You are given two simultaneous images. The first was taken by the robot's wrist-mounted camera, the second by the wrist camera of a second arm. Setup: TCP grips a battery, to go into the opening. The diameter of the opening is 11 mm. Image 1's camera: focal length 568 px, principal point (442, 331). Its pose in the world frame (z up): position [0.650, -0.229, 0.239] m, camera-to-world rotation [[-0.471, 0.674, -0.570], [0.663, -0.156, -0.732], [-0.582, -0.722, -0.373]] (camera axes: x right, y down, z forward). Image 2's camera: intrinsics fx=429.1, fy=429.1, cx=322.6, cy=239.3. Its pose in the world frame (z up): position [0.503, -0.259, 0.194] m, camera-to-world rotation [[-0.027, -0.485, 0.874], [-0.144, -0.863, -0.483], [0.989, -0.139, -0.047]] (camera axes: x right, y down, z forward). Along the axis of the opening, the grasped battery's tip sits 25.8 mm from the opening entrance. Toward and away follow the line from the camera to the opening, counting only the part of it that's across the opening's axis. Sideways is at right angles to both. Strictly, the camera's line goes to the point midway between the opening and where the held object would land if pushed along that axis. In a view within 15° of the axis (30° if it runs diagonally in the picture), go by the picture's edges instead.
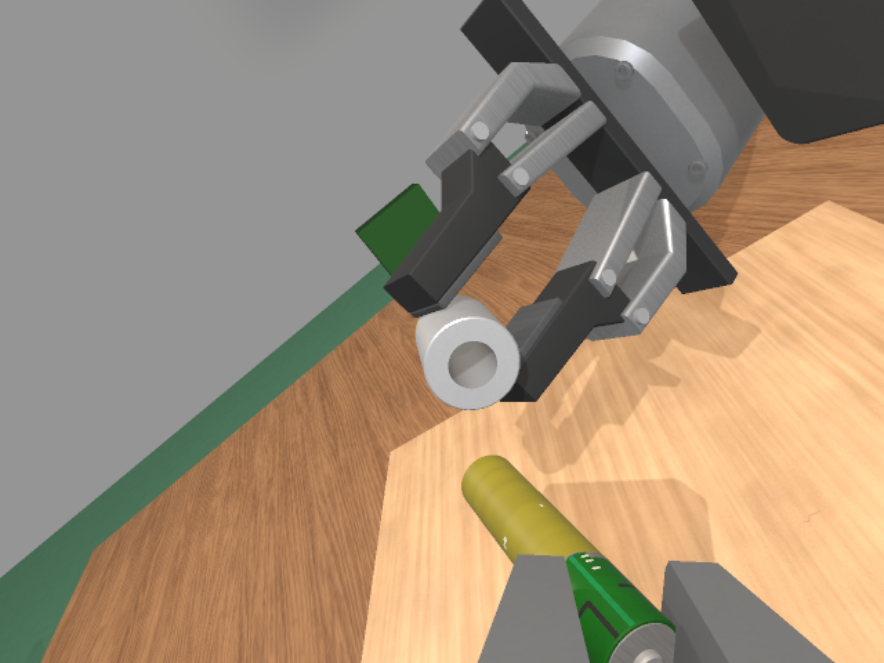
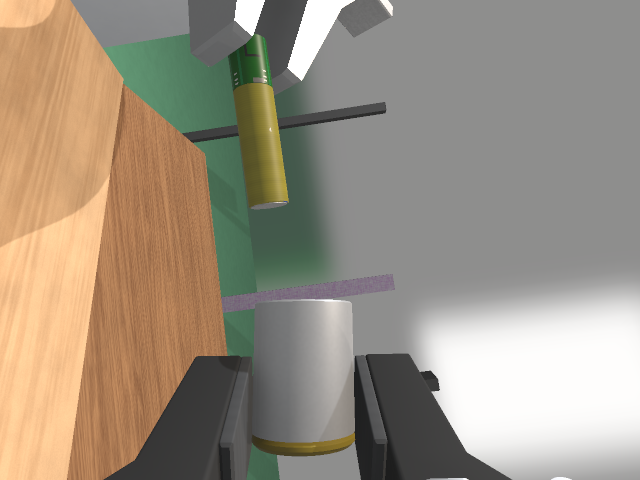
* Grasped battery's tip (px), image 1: (487, 480)
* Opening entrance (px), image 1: (472, 365)
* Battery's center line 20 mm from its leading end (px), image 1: (540, 541)
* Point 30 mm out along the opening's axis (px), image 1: (502, 417)
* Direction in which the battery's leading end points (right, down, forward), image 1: [-0.33, -0.22, 0.92]
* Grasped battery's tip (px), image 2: (269, 206)
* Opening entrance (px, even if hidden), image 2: (303, 302)
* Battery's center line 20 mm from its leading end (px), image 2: (258, 131)
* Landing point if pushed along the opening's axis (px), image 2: (267, 305)
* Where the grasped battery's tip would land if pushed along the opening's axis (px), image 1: (465, 424)

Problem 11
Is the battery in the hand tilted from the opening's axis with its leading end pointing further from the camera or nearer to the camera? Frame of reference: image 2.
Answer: Further

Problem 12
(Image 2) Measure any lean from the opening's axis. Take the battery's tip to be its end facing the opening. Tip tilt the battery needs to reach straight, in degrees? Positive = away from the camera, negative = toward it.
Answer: -9°

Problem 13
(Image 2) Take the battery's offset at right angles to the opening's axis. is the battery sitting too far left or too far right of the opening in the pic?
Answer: too far left

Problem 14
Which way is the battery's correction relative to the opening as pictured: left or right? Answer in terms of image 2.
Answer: Right

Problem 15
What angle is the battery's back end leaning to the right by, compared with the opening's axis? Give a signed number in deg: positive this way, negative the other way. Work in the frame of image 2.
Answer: -8

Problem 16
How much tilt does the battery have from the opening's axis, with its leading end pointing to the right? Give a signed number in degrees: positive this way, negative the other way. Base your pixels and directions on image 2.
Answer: 8

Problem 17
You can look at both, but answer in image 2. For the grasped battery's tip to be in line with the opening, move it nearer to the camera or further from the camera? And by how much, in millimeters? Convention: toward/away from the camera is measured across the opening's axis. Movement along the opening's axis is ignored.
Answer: 11.2 mm nearer

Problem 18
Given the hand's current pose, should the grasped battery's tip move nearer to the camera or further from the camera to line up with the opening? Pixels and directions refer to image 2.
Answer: Nearer

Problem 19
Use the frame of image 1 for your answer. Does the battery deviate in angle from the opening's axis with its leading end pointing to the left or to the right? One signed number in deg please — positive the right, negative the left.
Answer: -12
